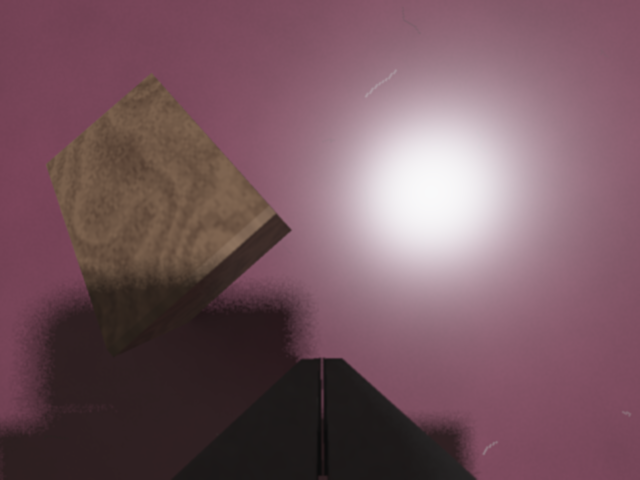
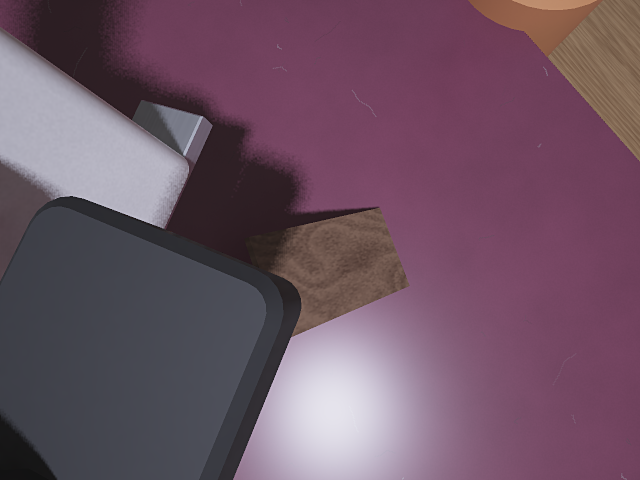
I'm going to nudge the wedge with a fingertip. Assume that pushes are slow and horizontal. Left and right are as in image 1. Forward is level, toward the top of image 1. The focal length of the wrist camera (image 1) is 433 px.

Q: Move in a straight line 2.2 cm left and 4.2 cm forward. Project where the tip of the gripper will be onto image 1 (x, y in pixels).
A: (222, 183)

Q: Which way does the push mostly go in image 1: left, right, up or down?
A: up

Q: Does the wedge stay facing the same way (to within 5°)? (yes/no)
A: no

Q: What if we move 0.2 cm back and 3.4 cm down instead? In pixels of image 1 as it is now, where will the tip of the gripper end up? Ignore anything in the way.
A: (321, 352)
